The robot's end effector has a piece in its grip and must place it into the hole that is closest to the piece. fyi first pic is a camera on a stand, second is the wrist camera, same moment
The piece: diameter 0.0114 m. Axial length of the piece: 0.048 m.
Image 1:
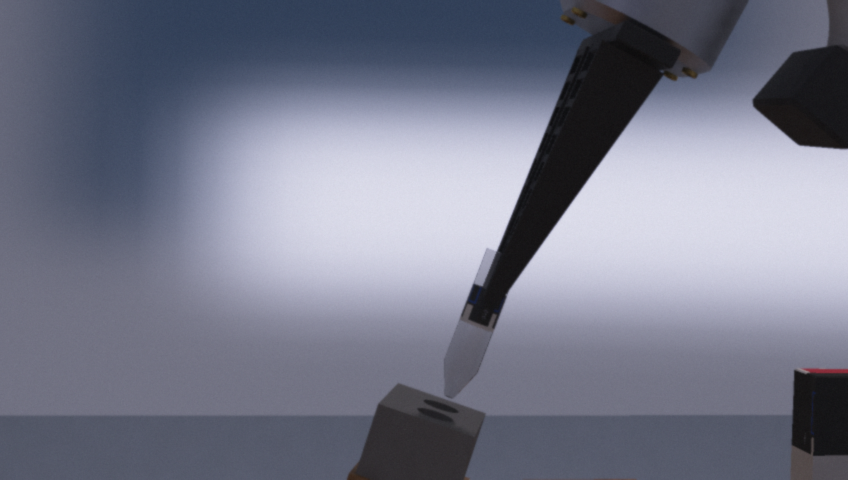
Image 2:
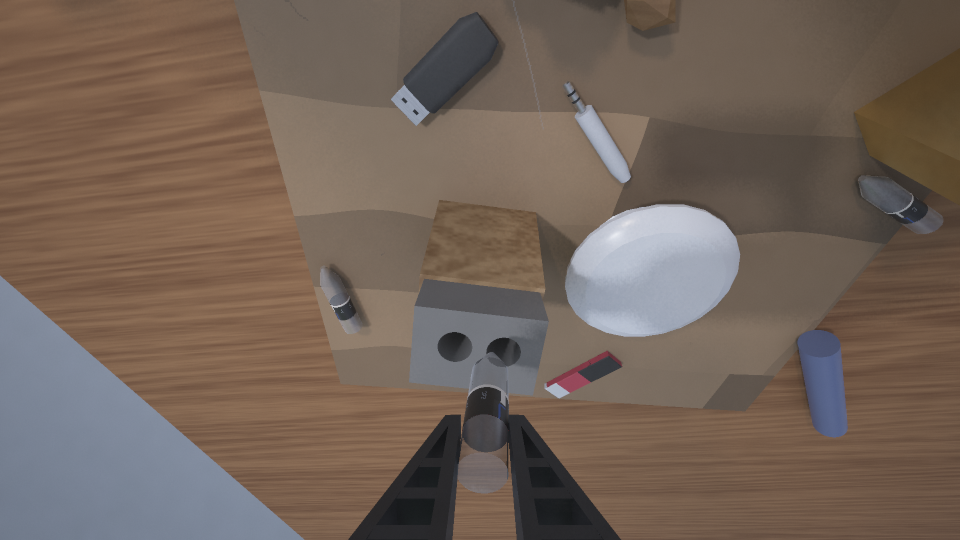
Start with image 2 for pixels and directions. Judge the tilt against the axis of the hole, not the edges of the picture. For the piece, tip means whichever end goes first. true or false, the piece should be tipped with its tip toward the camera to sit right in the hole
true
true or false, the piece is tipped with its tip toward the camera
false
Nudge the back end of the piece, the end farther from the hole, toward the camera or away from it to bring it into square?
Away from it
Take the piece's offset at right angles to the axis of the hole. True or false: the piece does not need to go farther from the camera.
False
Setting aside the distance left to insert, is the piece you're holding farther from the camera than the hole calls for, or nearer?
Nearer
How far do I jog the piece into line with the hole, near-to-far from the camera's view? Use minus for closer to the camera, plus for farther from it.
+3 mm
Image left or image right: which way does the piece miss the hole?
Image left
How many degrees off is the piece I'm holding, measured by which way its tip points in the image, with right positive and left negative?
3°
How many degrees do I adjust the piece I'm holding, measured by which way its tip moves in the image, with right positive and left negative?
-3°
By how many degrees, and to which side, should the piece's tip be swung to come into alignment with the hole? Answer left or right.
3 degrees, left
